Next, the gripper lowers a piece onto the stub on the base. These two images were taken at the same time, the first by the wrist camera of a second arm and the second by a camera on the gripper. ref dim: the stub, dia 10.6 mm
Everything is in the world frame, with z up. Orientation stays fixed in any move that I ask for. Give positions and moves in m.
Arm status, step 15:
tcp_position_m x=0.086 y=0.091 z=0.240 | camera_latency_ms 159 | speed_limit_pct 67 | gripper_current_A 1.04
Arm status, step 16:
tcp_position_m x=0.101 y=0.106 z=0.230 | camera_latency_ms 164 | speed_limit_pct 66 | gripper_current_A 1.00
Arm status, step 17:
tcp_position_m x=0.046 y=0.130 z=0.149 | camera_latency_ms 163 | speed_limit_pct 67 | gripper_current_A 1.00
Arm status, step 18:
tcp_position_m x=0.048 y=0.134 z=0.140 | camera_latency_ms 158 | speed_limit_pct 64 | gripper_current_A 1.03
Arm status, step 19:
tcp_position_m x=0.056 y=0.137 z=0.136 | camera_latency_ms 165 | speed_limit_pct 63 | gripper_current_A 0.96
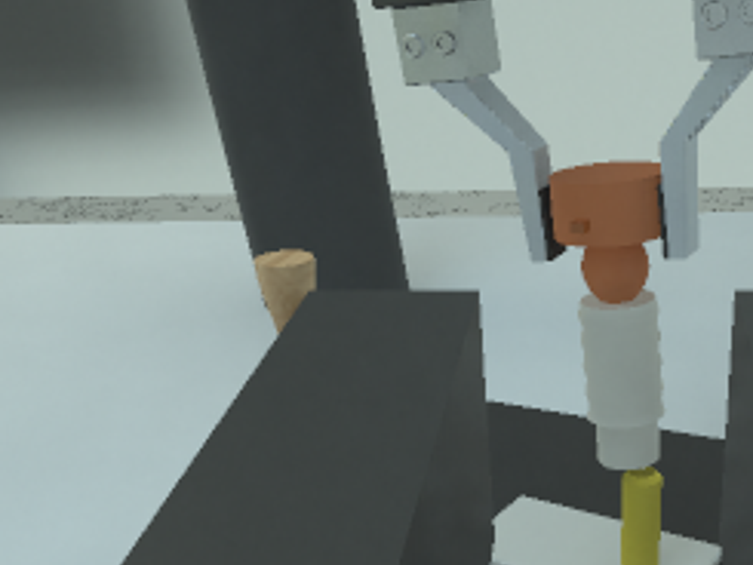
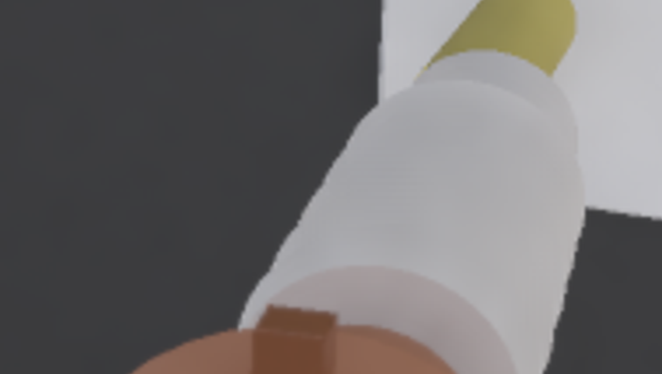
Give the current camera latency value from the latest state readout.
165 ms
